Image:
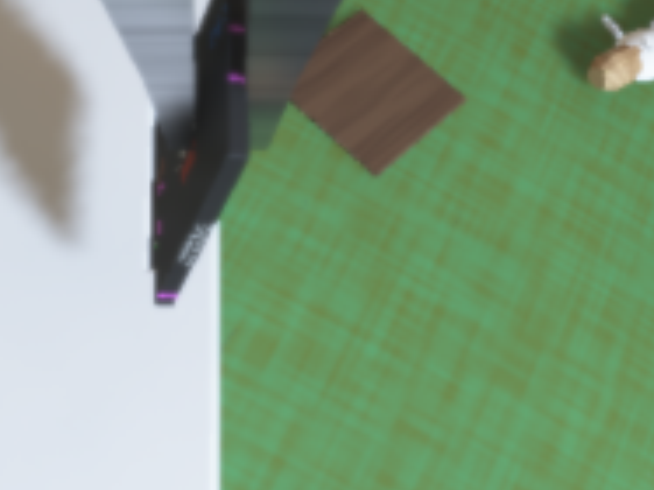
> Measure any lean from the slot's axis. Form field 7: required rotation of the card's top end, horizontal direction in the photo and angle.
Left, 4.4°
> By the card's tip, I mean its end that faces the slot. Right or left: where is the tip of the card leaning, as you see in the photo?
left
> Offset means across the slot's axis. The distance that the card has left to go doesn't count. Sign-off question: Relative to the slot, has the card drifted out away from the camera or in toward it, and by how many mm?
In toward the camera, 10.5 mm
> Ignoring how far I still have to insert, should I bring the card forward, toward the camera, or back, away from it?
I should bring it back.
